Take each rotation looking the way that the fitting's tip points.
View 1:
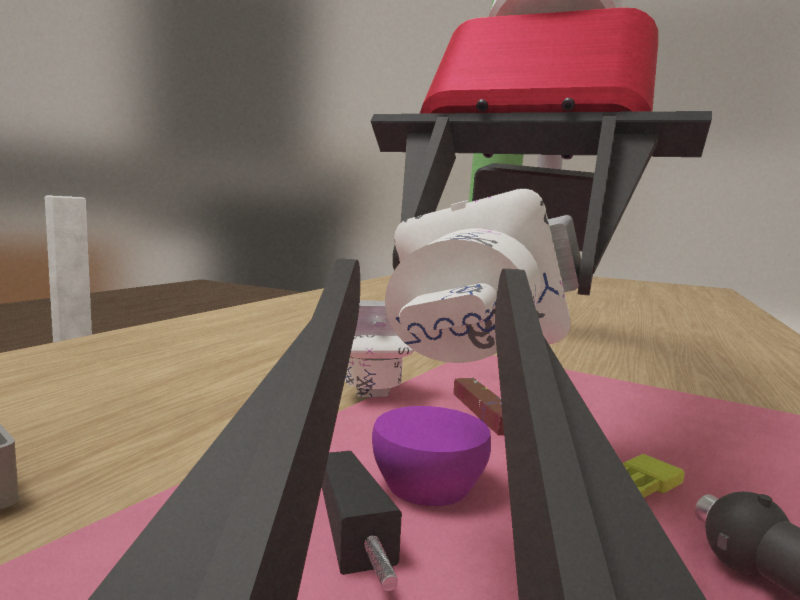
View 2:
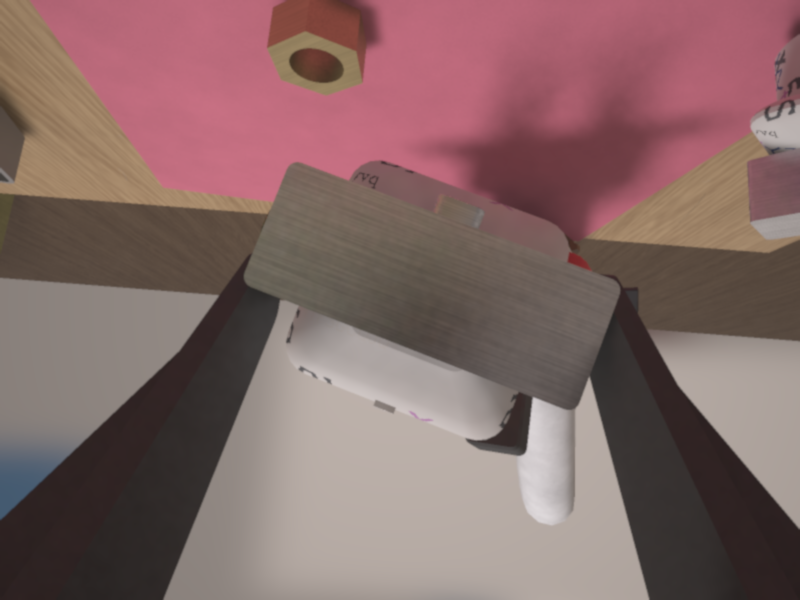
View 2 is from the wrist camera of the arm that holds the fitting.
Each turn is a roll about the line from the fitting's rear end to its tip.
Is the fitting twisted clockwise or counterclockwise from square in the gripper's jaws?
Clockwise
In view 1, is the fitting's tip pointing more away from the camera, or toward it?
Toward
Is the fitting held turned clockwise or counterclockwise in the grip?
Clockwise
